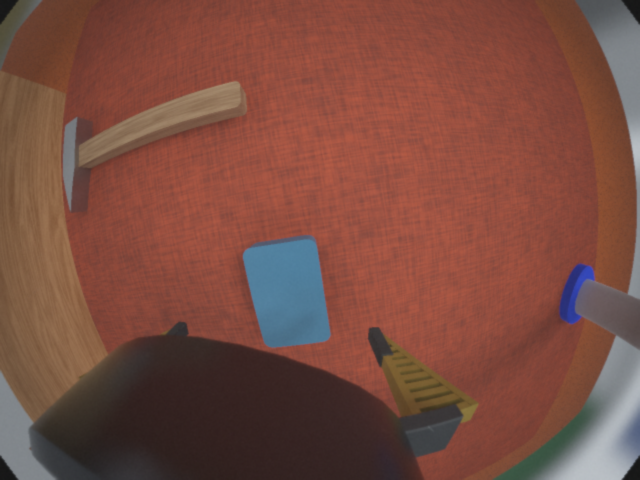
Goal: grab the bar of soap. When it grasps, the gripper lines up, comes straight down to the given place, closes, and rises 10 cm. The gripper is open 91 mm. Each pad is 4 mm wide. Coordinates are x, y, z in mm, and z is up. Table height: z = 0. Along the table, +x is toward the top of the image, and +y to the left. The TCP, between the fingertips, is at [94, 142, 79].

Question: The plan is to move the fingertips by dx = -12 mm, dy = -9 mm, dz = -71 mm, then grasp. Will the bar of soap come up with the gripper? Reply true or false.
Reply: true

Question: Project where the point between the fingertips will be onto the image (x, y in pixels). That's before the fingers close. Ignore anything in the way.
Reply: [299, 300]
